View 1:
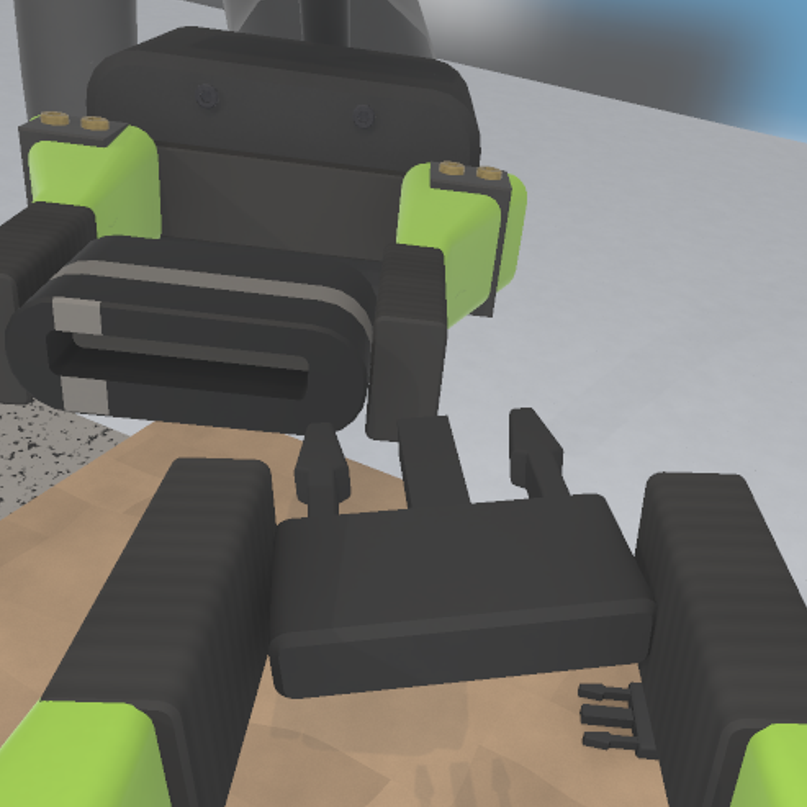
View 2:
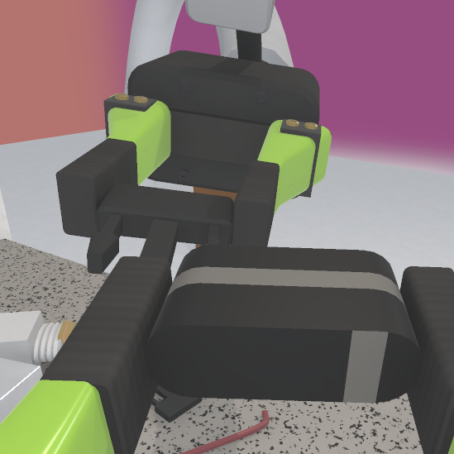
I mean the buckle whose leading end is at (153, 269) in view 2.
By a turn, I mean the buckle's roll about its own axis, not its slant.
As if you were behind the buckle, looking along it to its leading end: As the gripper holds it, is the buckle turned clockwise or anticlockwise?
anticlockwise

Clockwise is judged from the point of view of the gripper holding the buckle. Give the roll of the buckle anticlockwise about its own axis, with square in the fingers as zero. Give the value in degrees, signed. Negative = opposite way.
2

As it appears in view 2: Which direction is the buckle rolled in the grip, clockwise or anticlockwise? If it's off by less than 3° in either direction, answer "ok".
ok

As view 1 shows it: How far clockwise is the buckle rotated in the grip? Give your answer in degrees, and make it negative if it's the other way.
-2
